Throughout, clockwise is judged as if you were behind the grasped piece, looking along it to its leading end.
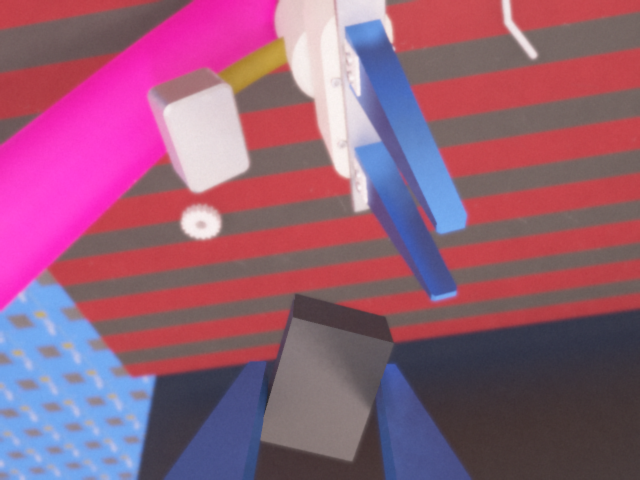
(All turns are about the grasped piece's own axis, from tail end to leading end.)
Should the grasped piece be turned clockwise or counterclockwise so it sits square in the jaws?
Counterclockwise
